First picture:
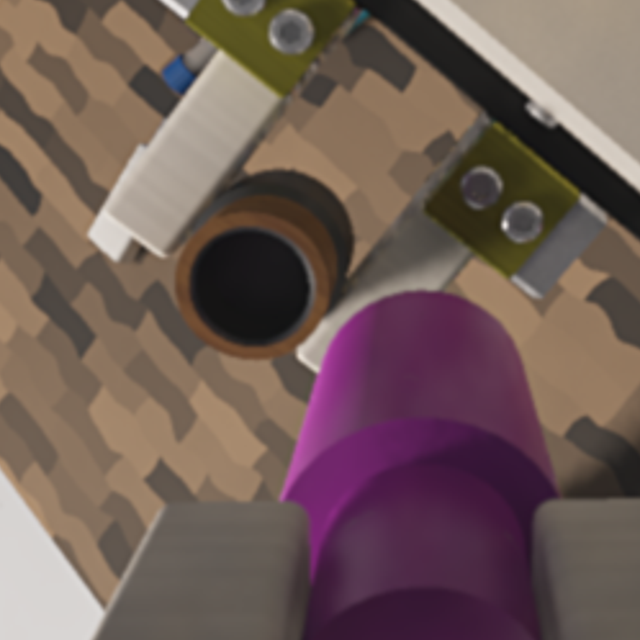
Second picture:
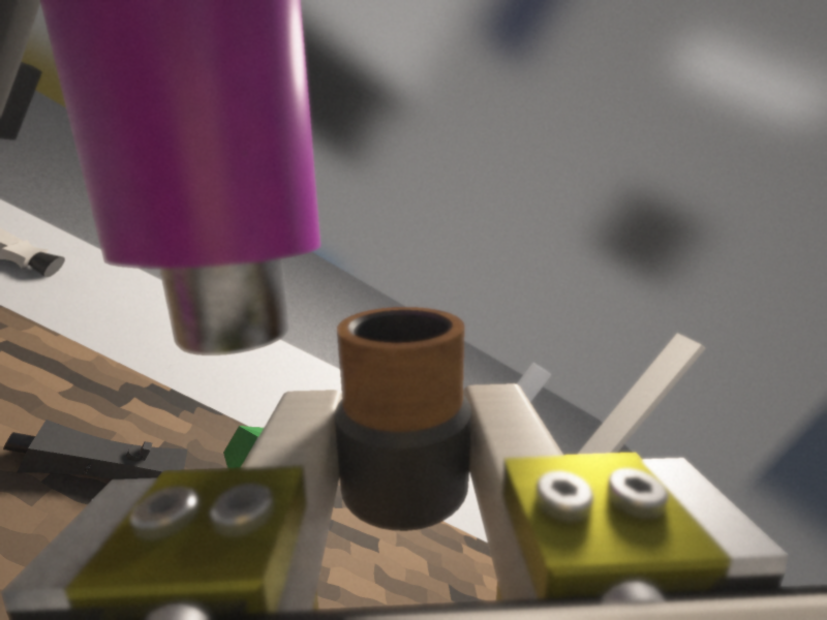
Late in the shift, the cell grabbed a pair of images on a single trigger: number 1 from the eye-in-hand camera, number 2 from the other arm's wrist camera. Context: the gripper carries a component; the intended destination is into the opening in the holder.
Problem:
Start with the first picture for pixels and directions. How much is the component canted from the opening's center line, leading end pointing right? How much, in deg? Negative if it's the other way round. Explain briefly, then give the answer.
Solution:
Leading end at x=422, y=358
50 mm back along its center line: x=422, y=525
If it were straight, that would be at x=422, y=525
The difference has a component of 0.0 px left
At about 10.45 px/mm, that's 0.0 / 10.45 = 0.0 mm
Its tail end leans asin(0.0 / 50) = 0° that way
Answer: 0
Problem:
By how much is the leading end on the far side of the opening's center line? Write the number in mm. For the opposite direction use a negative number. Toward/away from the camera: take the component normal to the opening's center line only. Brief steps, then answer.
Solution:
The first picture: leading end at x=422, y=358, opening at x=252, y=287
The second picture: leading end at x=235, y=335, opening at x=400, y=324
Let g be the gap along the axis, d the offset away from the first picture's camera, and s the offset to the right in the first picture
s ≈ 25.5 mm
In the first picture it looks -4.1 mm out along the axis: 0.3 g + 0.91 d - 0.28 s = -4.1
In the second picture it looks -1.1 mm out along the axis: 0.95 g + 0.3 d - 0.12 s = -1.1
Solving: g = 1.1 mm, d = 3.0 mm
Answer: 3.0
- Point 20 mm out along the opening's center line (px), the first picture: x=225, y=329
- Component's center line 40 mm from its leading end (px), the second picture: x=186, y=21
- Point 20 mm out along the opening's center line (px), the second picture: x=397, y=200
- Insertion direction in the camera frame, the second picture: [0.01, 0.95, 0.31]
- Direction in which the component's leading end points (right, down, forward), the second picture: [0.01, 0.95, 0.31]
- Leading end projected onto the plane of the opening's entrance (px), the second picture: x=236, y=343
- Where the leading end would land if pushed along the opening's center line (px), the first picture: x=422, y=356
